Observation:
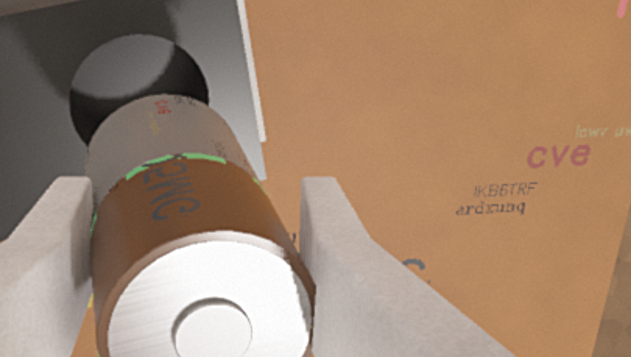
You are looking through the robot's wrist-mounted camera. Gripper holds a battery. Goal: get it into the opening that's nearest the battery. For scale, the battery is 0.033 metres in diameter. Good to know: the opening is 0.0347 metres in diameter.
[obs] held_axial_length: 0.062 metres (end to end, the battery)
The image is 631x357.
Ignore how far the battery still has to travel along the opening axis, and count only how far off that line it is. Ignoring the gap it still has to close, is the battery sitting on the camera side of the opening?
No
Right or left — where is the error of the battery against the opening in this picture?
Right
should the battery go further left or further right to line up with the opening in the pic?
further left
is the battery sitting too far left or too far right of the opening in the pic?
too far right
